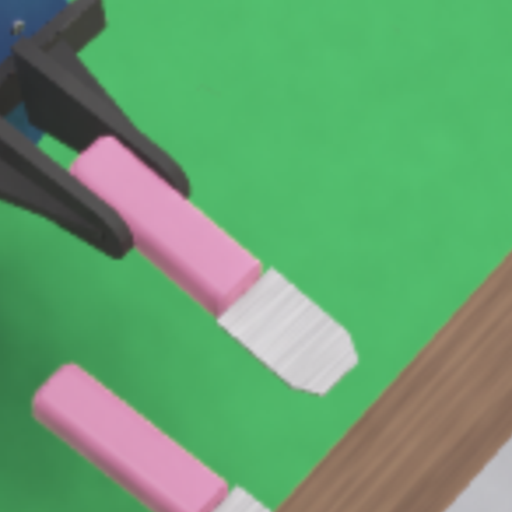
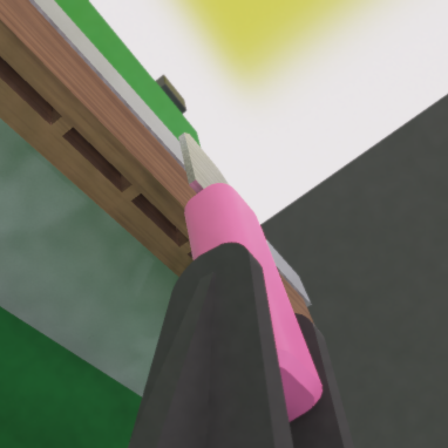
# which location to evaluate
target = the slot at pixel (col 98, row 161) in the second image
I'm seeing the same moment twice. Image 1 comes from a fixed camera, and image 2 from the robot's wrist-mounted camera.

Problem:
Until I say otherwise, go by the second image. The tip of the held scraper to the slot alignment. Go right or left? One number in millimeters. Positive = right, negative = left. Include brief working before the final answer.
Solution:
Leading end at (203, 152), slot at (98, 161)
Gap along the axis ≈ 7.9 mm
Pushed straight in, it lands at (199, 141)
Its miss has a component of 102.7 px right
Scale that way ≈ 3.17 px/mm
Offset = 102.7 / 3.17 = 32.4 mm
=> -32.4

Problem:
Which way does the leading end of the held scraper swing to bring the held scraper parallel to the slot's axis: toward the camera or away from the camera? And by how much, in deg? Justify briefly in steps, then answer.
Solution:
Leading end at (203, 152)
50 mm back along its center line: (227, 238)
If it were straight, that would be at (233, 246)
The difference has a component of 8.3 px toward the camera
At about 3.29 px/mm, that's 8.3 / 3.29 = 2.5 mm
Its rear end leans asin(2.5 / 50) = 3° that way, so its leading end points away from the camera
=> Toward, 3°

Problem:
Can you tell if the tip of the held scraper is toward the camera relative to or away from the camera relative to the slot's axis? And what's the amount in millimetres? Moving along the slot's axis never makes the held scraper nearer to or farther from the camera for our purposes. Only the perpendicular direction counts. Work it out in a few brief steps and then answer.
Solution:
The second image: leading end at (203, 152), slot at (98, 161)
The first image: leading end at (340, 378), slot at (380, 403)
Let g be the gap along the axis, d the offset away from the second image's camera, and s the offset to the right in the second image
s ≈ 32.4 mm
In the second image it looks -3.3 mm out along the axis: 0.46 g + 0.87 d - 0.16 s = -3.3
In the first image it looks 13.5 mm out along the axis: 0.98 g - 0.02 d + 0.18 s = 13.5
Solving: g = 7.8 mm, d = -2.0 mm
=> Toward, 2.0 mm

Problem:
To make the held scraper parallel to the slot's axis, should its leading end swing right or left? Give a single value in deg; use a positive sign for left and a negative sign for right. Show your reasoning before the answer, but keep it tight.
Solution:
Leading end at (203, 152)
50 mm back along its center line: (227, 238)
If it were straight, that would be at (233, 246)
The difference has a component of 5.3 px left
At about 4.07 px/mm, that's 5.3 / 4.07 = 1.3 mm
Its rear end leans asin(1.3 / 50) = 1° that way, so its leading end points right
=> 1
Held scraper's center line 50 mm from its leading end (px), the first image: (213, 269)
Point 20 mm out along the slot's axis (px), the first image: (328, 364)
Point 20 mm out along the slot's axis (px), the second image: (99, 193)
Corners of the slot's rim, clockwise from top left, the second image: (61, 136), (73, 126), (132, 184), (121, 192)
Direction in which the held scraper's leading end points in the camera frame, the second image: [-0.19, -0.59, 0.78]
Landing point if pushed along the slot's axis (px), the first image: (361, 395)

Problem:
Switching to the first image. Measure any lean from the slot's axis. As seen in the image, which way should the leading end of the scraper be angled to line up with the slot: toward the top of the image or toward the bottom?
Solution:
top
